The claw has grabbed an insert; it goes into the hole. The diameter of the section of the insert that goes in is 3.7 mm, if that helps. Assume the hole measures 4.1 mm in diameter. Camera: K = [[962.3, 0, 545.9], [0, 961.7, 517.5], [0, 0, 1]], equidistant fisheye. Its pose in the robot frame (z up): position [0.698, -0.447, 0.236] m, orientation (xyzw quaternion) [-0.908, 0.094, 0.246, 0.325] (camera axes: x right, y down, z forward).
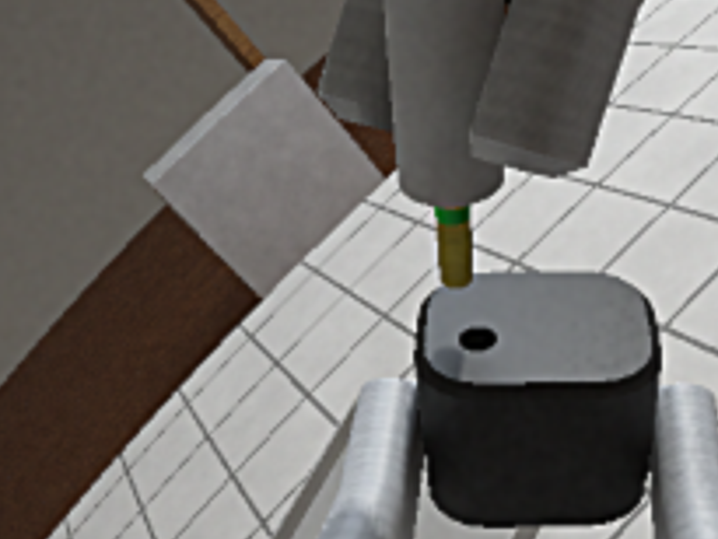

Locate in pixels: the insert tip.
[456, 278]

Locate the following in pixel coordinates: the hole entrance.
[477, 339]

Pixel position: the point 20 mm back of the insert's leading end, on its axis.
[448, 118]

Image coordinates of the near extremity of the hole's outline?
[478, 350]

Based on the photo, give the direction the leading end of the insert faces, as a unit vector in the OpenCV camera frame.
[-0.02, 0.61, 0.79]

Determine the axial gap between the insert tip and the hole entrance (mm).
6.3

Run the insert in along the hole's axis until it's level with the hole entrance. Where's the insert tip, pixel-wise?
[459, 324]

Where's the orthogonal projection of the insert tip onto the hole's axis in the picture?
[475, 293]

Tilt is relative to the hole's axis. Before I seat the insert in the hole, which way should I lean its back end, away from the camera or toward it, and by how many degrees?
Away from the camera, by 3 degrees.

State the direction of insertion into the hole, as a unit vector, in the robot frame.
[-0.52, -0.02, -0.85]

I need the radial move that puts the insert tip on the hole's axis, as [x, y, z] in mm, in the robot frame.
[1.9, -2.7, -1.1]

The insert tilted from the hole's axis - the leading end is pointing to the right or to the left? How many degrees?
0°

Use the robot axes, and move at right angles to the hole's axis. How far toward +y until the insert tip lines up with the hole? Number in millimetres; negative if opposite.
-2.7

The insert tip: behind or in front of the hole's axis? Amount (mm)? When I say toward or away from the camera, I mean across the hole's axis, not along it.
2.9 mm behind
